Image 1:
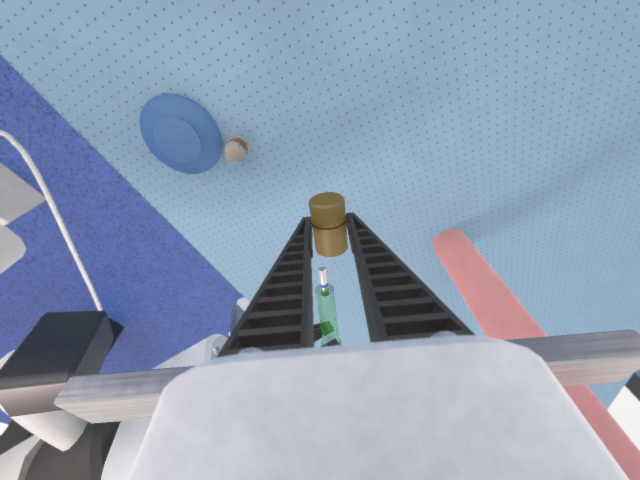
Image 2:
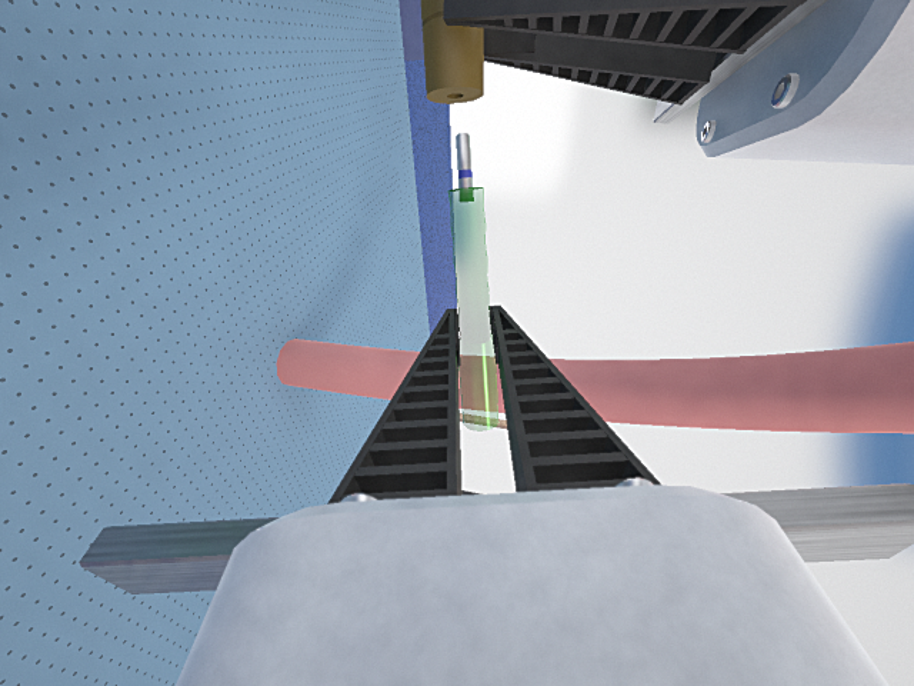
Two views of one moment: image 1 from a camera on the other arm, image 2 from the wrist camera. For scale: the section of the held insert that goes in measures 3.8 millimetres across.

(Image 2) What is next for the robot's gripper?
Move the held insert 1.5 mm left and 6.0 mm to the far side. Then push it straight in.
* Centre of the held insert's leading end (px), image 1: (321, 268)
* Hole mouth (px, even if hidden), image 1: (331, 247)
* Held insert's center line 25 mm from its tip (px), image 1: (326, 307)
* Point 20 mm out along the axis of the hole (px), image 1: (335, 280)
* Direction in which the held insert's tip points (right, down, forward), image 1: [-0.10, -0.85, -0.51]
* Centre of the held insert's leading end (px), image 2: (462, 133)
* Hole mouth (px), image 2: (455, 96)
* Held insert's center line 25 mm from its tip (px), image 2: (469, 239)
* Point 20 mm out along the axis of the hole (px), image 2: (458, 182)
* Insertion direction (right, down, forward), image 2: [-0.04, -0.94, -0.34]
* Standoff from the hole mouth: 9.5 mm
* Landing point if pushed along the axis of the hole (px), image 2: (460, 88)
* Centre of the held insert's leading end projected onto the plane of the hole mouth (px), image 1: (319, 252)
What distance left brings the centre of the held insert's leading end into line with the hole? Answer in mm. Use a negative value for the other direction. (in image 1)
-5.6
